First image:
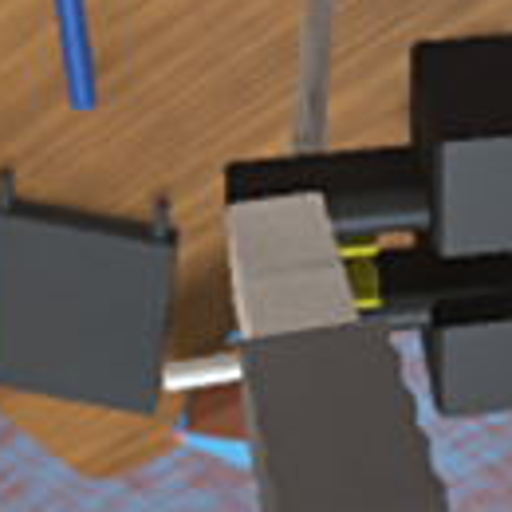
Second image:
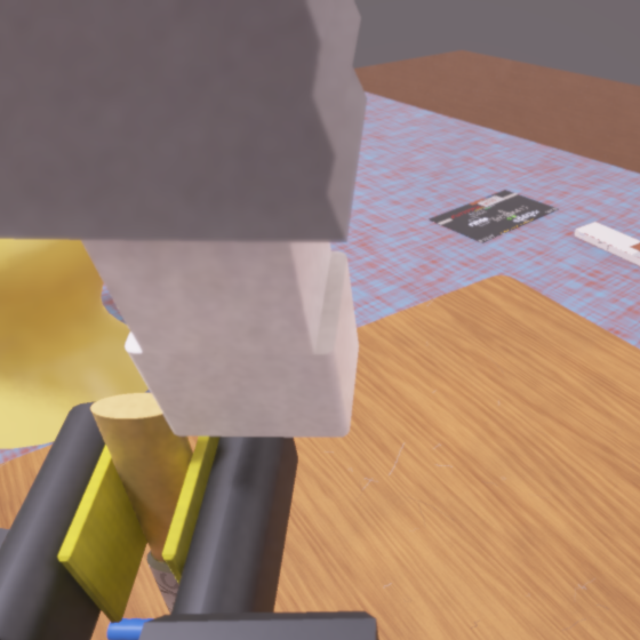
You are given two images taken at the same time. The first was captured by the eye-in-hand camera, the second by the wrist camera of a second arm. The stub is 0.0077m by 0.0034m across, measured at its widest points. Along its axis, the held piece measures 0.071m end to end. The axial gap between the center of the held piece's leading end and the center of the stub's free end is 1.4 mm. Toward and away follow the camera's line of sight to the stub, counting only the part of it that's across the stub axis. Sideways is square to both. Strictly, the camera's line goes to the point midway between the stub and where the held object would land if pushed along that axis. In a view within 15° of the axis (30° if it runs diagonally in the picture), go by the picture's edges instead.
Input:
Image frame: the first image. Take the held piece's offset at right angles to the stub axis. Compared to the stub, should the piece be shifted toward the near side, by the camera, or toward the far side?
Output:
Toward the far side, 12.2 mm.
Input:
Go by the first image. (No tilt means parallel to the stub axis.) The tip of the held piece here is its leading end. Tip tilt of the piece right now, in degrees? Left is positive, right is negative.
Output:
+13°
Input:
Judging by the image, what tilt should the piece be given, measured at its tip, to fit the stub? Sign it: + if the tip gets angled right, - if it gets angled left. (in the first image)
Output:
13°
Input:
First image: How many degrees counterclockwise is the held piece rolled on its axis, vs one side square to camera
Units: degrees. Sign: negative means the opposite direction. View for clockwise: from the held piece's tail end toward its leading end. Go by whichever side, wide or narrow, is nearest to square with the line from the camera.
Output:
-8
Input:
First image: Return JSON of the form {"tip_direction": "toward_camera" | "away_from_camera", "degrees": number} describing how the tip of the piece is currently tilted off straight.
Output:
{"tip_direction": "away_from_camera", "degrees": 2}
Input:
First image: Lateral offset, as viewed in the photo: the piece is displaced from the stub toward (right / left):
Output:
Left
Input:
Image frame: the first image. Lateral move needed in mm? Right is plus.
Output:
2.6 mm
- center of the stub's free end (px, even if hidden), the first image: [292, 320]
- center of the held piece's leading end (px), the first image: [276, 249]
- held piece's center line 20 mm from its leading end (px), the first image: [309, 369]
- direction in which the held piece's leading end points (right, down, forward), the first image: [-0.23, -0.62, 0.75]
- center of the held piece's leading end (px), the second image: [271, 386]
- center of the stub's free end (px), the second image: [134, 405]
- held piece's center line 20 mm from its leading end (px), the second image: [216, 214]
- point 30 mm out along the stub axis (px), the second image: [5, 57]
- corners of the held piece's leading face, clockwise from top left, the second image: [202, 340], [359, 341], [349, 439], [171, 437]
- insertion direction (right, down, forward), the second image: [0.00, 0.81, 0.59]
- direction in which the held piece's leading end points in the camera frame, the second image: [-0.01, 0.65, 0.76]
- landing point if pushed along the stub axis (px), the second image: [273, 398]
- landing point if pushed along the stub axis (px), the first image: [277, 241]
